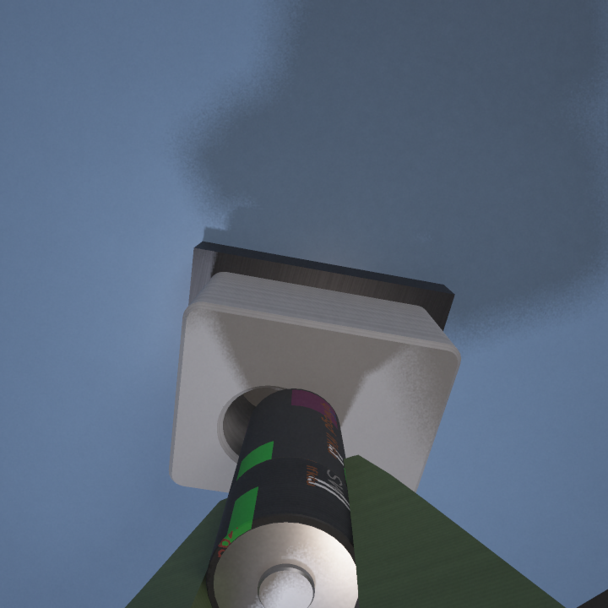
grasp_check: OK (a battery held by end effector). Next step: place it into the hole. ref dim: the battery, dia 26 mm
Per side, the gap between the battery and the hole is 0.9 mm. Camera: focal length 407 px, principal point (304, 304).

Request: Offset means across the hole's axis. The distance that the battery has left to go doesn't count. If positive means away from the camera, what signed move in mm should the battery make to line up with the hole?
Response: +3.8 mm
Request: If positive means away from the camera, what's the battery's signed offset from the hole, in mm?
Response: -3.8 mm
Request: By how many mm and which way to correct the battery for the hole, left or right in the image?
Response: 7.1 mm left
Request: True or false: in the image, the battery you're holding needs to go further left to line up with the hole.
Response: True
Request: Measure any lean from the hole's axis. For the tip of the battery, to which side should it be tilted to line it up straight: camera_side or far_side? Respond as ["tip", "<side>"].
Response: ["tip", "camera_side"]
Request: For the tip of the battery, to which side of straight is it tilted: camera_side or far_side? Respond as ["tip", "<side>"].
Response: ["tip", "far_side"]
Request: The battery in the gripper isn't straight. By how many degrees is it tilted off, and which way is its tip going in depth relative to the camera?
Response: 8°, tip away from the camera
